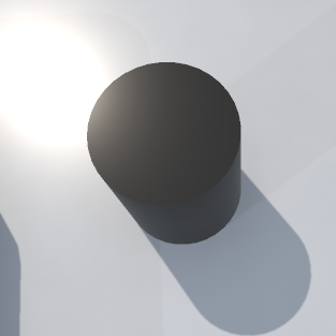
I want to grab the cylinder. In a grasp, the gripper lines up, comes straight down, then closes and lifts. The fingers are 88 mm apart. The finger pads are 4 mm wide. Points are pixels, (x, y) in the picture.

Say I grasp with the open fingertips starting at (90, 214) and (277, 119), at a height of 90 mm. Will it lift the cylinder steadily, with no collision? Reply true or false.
false
